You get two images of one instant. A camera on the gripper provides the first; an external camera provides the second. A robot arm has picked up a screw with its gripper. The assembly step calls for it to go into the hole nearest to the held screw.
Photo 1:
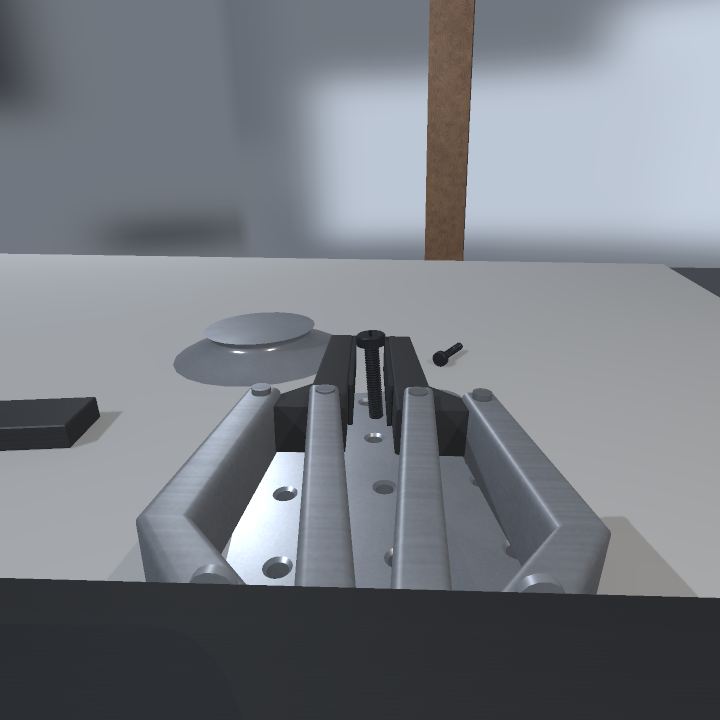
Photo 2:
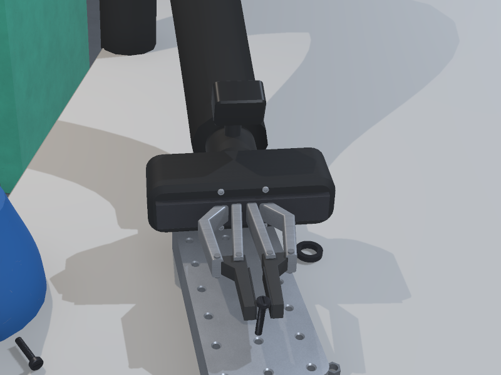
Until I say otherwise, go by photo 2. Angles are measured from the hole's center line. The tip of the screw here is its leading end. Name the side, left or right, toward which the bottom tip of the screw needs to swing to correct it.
right

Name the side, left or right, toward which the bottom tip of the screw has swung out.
left

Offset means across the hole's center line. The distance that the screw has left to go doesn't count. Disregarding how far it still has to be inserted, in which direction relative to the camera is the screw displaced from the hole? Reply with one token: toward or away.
toward

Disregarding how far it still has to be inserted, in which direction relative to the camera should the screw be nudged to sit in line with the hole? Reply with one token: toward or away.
away
